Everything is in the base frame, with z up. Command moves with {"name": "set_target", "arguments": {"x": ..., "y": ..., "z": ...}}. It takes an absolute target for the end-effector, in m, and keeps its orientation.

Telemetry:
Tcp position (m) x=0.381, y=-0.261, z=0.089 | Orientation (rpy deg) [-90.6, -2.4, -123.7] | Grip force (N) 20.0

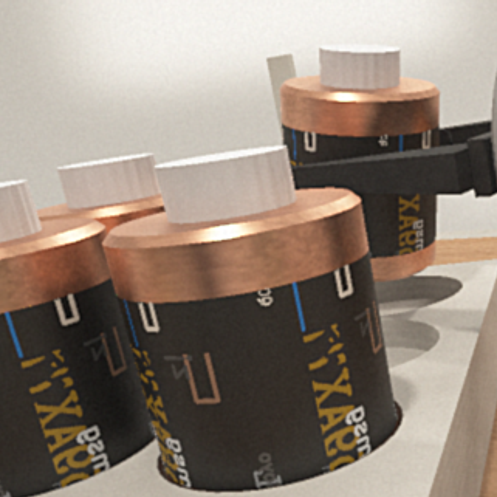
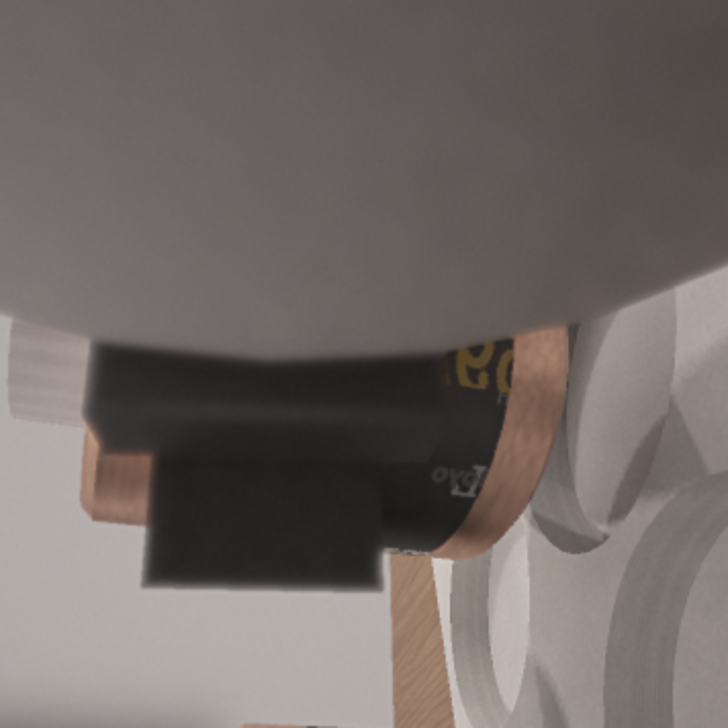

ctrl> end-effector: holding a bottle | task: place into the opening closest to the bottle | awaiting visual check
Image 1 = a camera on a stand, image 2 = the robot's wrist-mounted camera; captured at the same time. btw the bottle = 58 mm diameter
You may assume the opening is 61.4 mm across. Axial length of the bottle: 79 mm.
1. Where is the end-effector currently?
x=0.381, y=-0.261, z=0.089

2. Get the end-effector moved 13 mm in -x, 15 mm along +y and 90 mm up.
{"name": "set_target", "arguments": {"x": 0.368, "y": -0.246, "z": 0.179}}

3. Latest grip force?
20.0 N
